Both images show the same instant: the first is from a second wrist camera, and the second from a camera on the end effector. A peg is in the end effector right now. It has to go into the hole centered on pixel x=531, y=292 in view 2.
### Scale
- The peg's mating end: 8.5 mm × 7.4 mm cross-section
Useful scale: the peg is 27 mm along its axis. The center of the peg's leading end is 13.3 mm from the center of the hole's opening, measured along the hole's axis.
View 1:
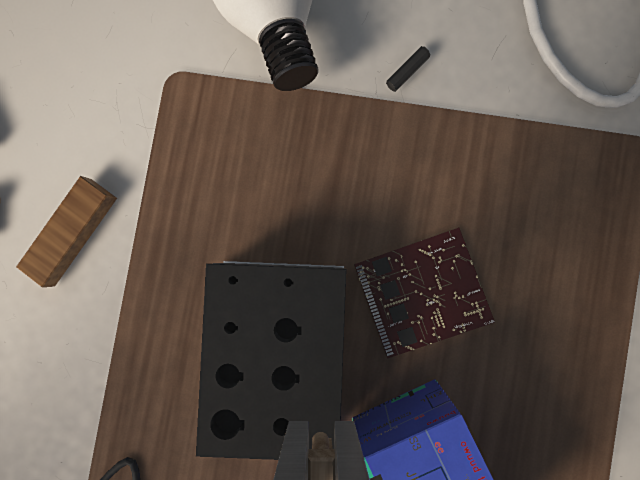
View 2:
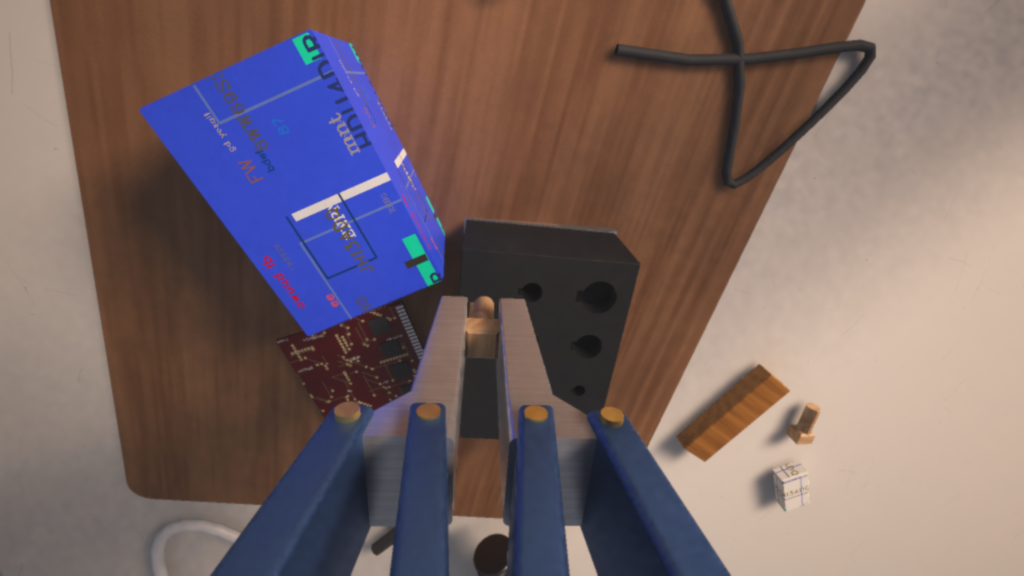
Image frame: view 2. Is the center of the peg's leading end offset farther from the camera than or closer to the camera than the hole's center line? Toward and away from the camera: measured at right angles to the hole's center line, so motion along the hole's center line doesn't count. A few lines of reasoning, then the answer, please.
View 2: tip at (483, 305), hole at (531, 292)
View 1: tip at (320, 440), hole at (281, 426)
Let g be the gap along the axis, d the offset away from view 2's camera, and s the offset to the right in view 2
s ≈ -18.4 mm
In view 2 it looks 0.9 mm out along the axis: 0.44 g + 0.89 d + 0.11 s = 0.9
In view 1 it looks 1.6 mm out along the axis: 0.39 g - 0.85 d + 0.35 s = 1.6
Solving: g = 13.4 mm, d = -3.3 mm
So: Closer

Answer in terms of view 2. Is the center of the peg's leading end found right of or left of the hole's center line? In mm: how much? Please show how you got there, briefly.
Tip at (483, 305), hole at (531, 292)
Gap along the axis ≈ 13.3 mm
Pushed straight in, it lands at (484, 289)
Its miss has a component of 47.2 px left
Scale that way ≈ 2.57 px/mm
Offset = 47.2 / 2.57 = 18.4 mm
So: 18.4 mm left

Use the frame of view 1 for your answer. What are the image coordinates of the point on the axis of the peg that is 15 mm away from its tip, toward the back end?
(321, 457)

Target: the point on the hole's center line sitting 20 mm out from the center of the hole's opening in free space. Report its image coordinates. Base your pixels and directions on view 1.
(276, 446)

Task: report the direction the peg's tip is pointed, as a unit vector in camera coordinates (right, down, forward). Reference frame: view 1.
[-0.02, 0.04, 1.00]

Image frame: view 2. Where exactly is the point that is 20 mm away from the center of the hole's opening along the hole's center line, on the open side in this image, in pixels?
(537, 317)

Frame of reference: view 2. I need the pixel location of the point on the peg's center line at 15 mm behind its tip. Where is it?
(482, 326)

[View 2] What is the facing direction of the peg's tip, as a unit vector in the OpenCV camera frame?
[-0.03, -0.43, 0.90]

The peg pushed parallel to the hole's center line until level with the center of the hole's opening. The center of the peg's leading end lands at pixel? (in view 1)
(320, 427)
